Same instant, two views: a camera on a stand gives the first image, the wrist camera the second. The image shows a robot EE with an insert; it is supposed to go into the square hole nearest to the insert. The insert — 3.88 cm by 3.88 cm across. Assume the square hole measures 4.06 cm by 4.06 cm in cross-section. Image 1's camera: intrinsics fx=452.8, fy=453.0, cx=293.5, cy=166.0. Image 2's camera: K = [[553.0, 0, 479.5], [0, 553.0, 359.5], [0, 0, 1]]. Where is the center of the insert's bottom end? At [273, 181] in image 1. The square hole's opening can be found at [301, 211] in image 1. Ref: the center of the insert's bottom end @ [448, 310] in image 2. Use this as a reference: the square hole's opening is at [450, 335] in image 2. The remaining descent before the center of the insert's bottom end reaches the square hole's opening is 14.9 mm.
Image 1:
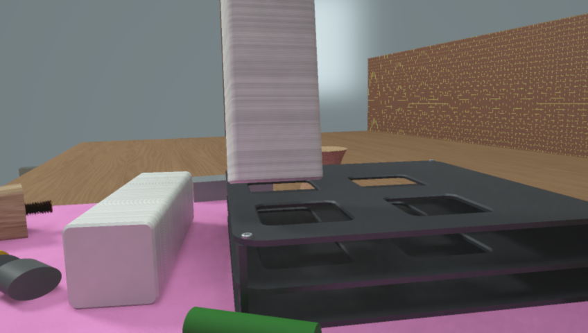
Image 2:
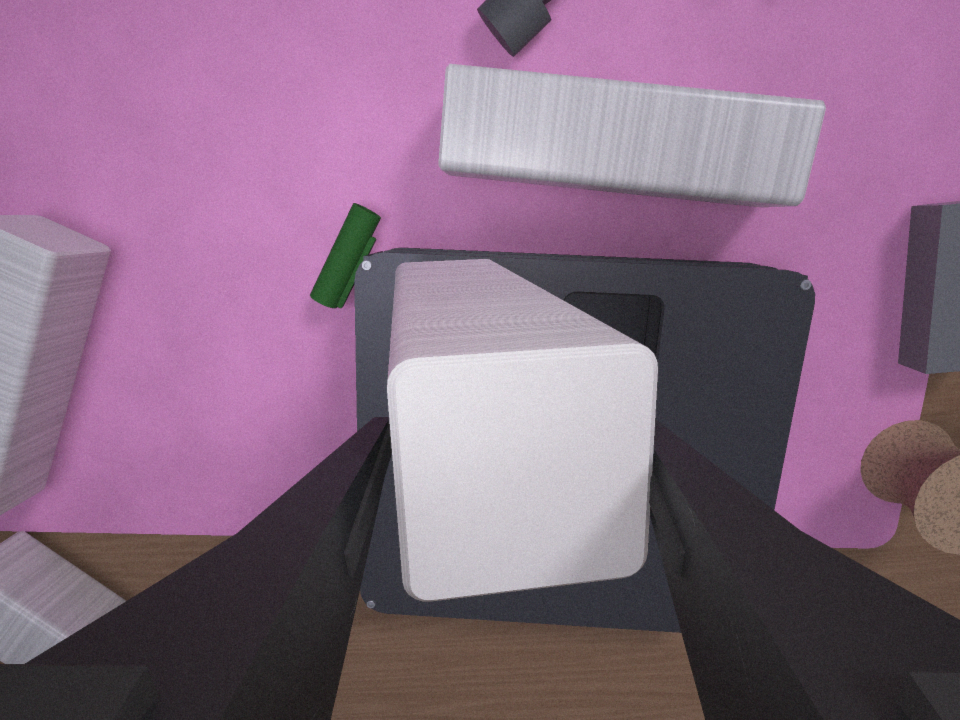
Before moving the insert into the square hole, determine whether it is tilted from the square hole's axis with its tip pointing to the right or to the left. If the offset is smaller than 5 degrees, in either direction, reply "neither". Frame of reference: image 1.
neither
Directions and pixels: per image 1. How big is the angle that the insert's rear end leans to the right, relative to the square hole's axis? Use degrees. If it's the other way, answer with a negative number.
-1
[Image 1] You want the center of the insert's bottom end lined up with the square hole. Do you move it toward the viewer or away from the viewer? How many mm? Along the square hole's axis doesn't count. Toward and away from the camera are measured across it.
Away, 1.7 mm
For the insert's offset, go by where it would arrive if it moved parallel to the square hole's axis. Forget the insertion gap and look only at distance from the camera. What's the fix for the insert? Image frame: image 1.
Move it away from the camera.
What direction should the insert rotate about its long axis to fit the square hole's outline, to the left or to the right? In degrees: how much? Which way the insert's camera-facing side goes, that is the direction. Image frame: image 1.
Left, 4 degrees
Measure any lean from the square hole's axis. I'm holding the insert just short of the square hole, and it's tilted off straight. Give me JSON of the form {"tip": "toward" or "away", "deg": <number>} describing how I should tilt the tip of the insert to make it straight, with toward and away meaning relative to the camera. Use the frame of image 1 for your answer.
{"tip": "away", "deg": 10}
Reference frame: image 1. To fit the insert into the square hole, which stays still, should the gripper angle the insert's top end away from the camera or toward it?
Angle the top end 10 degrees toward the camera.
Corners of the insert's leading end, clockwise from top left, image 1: [229, 183], [238, 183], [321, 179], [301, 180]
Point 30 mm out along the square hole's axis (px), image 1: [300, 148]
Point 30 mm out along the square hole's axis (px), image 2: [442, 352]
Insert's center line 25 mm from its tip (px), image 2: [453, 322]
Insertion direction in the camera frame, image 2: [0.04, -0.25, 0.97]
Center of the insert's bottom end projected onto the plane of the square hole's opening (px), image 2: [451, 304]
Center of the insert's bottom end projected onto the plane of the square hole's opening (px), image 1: [273, 213]
